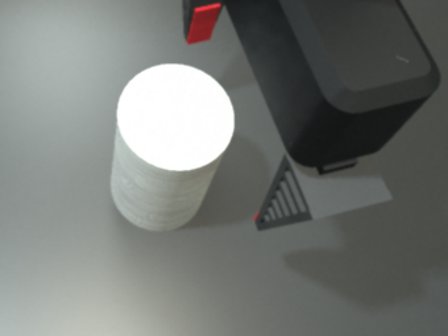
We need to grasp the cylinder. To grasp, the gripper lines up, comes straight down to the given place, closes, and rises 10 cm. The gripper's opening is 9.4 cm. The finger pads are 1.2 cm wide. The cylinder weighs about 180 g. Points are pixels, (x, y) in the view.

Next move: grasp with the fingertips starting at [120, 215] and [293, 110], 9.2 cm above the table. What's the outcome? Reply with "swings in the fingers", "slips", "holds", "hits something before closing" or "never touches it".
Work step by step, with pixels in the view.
Way in: clear.
The fingers overlap it by 0.2 cm from their tips.
They meet a corner or a slope.
That's too steep for friction to hold.
Answer: slips
